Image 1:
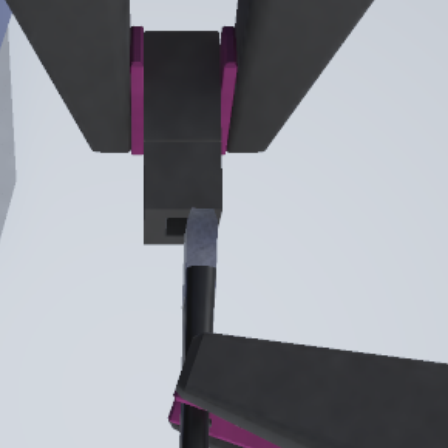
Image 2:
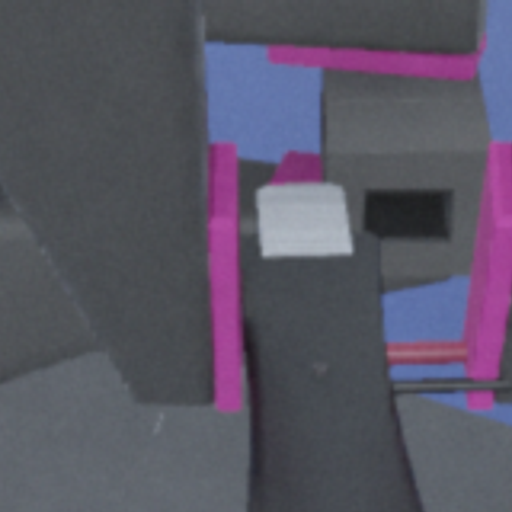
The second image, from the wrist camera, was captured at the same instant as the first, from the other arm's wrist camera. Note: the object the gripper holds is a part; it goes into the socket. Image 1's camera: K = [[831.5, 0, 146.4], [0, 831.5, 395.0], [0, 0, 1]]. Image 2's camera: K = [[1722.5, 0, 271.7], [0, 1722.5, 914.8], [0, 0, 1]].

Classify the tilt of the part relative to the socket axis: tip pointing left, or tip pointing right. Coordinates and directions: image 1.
right
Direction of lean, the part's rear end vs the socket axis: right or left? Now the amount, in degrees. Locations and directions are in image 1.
2.6° left
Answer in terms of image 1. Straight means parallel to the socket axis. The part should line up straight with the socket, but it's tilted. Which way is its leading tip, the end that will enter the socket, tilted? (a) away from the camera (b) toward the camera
b
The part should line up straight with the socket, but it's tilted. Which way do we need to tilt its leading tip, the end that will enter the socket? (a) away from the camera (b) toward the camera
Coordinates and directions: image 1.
a
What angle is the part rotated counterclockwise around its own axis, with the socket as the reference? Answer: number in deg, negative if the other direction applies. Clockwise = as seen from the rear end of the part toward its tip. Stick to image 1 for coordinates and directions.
-0.2
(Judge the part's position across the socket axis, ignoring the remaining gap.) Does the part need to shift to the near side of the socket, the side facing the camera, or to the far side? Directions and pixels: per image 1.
far
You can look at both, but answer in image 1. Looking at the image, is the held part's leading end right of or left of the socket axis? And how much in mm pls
2.5 mm right
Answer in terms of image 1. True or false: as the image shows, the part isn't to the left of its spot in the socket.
True
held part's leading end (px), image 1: (201, 215)
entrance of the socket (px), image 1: (181, 227)
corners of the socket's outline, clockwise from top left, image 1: (167, 218), (197, 218), (194, 236), (165, 236)
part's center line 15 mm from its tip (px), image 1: (196, 339)
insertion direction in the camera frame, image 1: [0.00, -0.98, 0.17]
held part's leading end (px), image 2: (298, 201)
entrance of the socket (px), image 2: (407, 216)
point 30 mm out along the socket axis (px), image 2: (432, 435)
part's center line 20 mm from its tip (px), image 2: (315, 351)
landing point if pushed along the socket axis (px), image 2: (298, 191)
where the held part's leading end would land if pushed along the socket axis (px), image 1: (200, 202)
